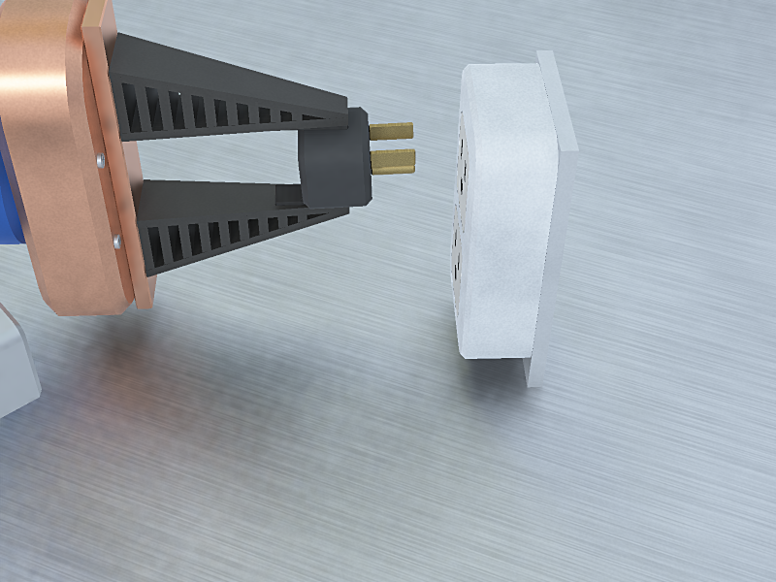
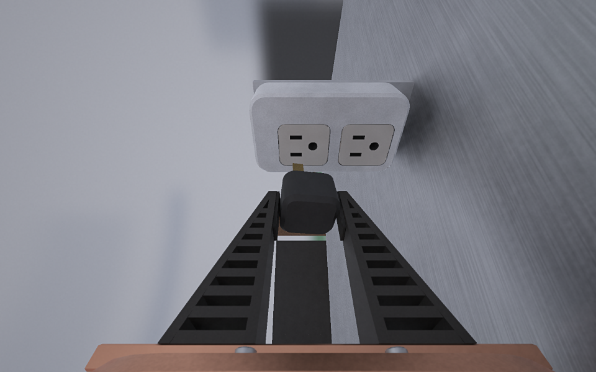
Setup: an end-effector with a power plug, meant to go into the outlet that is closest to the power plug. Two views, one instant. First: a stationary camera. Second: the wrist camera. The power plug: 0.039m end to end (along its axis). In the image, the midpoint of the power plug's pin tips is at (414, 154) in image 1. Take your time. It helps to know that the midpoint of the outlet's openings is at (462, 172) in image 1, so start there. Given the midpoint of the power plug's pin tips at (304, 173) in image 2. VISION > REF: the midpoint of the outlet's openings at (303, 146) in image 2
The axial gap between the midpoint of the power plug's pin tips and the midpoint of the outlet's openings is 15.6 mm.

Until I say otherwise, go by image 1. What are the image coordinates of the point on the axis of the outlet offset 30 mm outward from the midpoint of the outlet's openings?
(373, 173)
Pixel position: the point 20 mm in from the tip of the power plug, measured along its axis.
(356, 157)
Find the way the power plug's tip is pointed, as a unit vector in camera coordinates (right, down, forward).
[1.00, -0.05, 0.00]
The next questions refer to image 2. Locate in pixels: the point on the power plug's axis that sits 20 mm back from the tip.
(306, 194)
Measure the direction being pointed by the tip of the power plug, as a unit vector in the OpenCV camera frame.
[-0.04, -0.62, 0.78]
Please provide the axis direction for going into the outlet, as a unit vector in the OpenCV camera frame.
[0.00, -0.62, 0.78]
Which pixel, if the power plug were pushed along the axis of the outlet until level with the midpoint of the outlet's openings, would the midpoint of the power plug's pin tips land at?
(303, 160)
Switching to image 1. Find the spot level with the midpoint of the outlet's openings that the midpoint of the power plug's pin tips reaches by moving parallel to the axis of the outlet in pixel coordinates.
(459, 153)
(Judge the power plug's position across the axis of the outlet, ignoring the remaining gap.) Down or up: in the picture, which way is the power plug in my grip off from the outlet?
up
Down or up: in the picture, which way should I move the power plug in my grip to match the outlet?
down
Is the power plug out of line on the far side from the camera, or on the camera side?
On the far side from the camera, 8.6 mm.
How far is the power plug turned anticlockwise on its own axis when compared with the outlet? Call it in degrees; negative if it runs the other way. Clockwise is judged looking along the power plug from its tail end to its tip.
-8
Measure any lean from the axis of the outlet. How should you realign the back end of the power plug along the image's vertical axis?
Tilt it up
